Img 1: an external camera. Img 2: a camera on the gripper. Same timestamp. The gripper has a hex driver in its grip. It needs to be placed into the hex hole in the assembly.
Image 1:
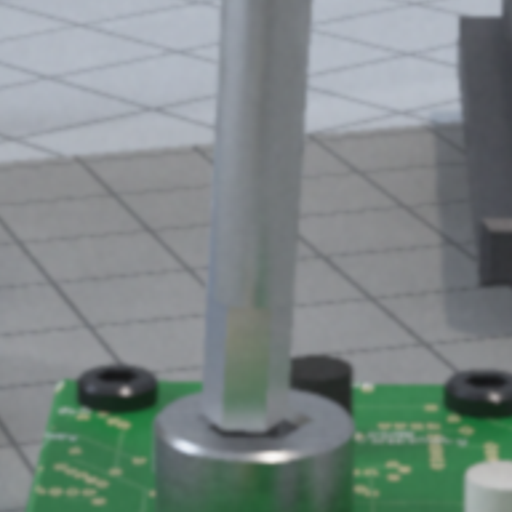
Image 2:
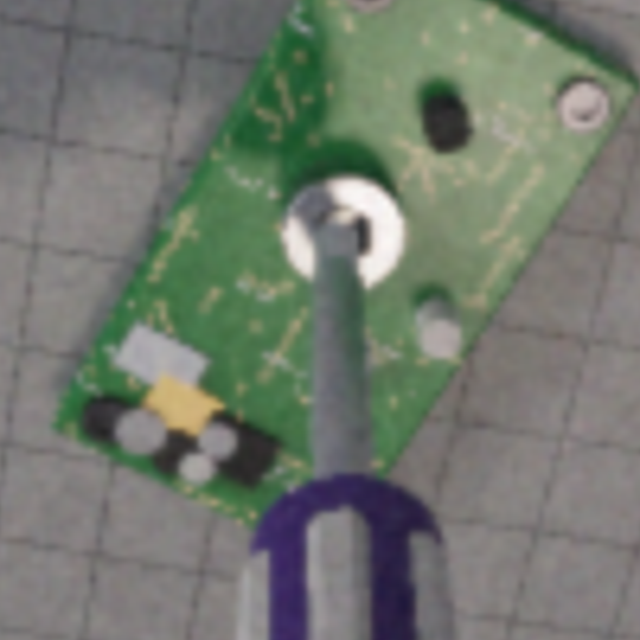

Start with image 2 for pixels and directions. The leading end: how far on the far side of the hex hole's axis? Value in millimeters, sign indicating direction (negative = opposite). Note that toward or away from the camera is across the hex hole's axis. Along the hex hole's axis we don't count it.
+0.4
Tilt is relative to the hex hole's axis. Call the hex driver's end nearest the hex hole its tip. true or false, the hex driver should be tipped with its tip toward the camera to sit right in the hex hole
false
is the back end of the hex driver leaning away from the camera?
yes
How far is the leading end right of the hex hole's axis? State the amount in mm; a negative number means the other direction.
-1.1
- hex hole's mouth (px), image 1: (253, 419)
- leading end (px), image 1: (243, 418)
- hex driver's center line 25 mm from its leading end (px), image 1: (261, 91)
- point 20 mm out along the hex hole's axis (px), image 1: (254, 153)
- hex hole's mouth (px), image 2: (343, 235)
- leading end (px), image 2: (335, 240)
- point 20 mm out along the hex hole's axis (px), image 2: (348, 302)
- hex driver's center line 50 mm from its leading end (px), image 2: (344, 474)
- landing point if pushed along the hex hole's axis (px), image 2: (334, 239)
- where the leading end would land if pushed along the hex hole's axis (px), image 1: (243, 423)
